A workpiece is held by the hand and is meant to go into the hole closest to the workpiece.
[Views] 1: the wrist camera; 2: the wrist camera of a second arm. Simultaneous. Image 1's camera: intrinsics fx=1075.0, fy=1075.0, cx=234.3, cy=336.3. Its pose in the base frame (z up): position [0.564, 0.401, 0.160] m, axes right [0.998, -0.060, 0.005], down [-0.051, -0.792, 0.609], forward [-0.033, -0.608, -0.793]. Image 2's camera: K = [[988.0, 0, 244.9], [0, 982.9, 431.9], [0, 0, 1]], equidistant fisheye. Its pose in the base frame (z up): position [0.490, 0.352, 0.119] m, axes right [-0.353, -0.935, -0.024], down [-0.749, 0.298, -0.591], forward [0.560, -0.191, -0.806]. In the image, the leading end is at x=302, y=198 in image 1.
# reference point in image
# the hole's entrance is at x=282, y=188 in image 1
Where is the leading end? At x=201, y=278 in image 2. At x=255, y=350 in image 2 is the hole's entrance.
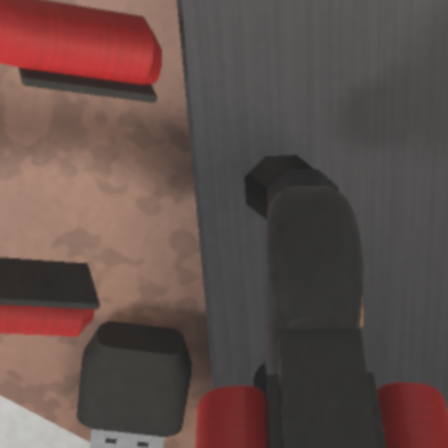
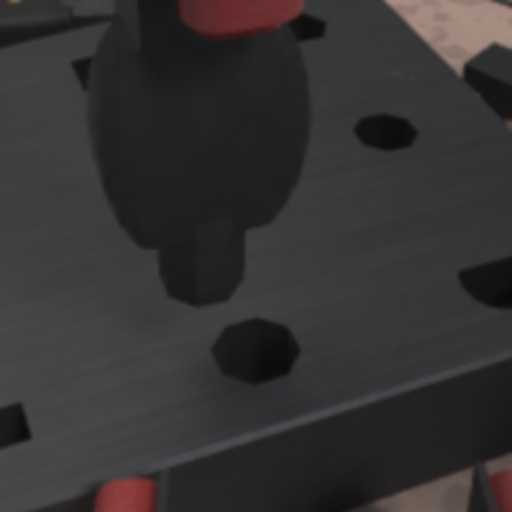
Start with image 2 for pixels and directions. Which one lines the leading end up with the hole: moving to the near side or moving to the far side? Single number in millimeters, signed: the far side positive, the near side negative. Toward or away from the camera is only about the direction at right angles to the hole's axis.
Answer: 0
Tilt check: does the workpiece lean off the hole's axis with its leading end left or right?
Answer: left
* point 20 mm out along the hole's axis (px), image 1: x=288, y=266
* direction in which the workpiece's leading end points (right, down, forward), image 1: [0.00, -0.64, 0.77]
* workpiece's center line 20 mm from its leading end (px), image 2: x=198, y=141
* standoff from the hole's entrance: 13 mm
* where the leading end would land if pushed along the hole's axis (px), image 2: x=207, y=349
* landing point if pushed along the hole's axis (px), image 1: x=297, y=152
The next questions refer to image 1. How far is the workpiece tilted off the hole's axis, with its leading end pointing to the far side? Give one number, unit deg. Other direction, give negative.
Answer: -2
